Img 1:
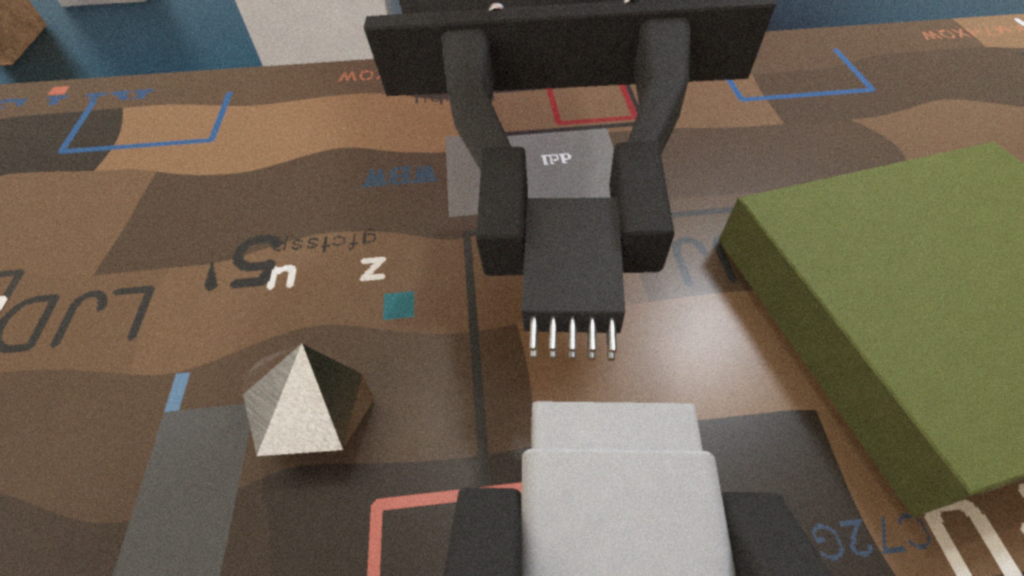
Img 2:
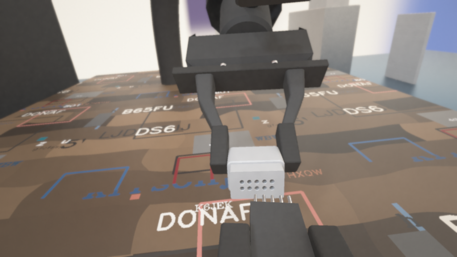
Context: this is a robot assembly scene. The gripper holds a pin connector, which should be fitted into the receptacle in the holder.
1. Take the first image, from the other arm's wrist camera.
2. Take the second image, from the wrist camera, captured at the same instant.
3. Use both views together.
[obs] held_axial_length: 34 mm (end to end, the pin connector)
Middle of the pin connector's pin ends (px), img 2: [271, 199]

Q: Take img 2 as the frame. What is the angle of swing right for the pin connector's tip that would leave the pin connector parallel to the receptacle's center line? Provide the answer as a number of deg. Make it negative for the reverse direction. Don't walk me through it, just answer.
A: -2

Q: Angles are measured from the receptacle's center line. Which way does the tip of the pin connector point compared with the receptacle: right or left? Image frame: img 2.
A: Right
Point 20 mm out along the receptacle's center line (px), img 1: [599, 311]
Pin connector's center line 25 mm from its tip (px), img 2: [279, 249]
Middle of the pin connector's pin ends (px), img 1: [572, 354]
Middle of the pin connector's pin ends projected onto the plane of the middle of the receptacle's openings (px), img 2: [268, 184]
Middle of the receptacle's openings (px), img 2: [256, 185]
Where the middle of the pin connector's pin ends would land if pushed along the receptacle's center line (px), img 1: [575, 416]

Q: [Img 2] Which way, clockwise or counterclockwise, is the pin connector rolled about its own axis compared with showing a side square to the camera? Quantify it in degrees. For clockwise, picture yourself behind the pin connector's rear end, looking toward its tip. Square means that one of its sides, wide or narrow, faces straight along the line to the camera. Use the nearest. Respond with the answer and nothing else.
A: Clockwise, 10 degrees
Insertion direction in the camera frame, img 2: [0.04, -0.32, 0.94]
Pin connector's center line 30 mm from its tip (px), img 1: [572, 223]
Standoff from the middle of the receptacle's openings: 11 mm
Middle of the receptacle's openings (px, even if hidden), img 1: [607, 416]
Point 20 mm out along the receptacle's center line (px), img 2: [260, 214]

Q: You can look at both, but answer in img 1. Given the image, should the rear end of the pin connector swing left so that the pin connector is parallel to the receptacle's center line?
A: Yes

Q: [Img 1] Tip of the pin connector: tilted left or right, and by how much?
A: Left by 2°

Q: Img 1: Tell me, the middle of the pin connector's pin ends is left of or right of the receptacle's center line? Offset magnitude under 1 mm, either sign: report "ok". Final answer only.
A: Left
